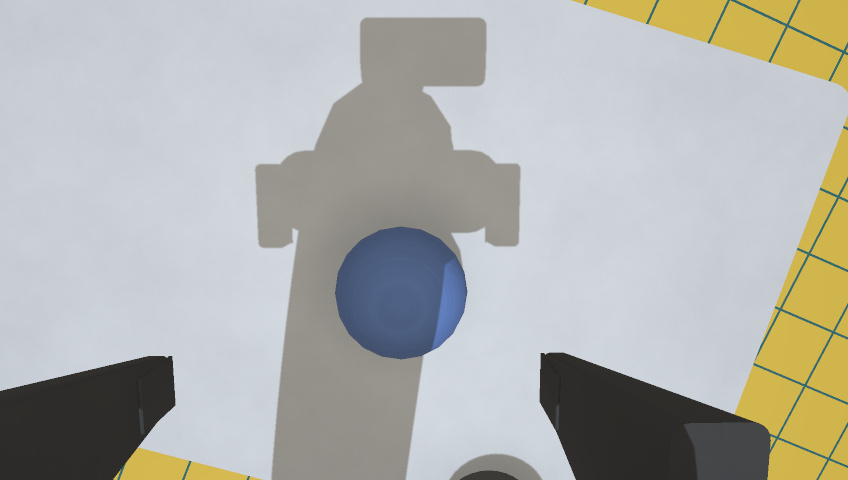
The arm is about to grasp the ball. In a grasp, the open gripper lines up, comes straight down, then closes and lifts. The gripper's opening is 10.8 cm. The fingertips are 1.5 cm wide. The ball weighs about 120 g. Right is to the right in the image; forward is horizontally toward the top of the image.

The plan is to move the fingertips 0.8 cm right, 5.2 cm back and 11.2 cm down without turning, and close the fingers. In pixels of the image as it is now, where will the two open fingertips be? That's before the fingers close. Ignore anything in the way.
(299, 388) and (499, 386)

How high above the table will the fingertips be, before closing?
4.8 cm

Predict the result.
The fingers miss it, and close on air.

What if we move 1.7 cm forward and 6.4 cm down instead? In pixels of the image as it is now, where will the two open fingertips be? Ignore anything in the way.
(249, 279) and (503, 277)

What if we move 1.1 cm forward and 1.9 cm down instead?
(201, 325) and (526, 323)
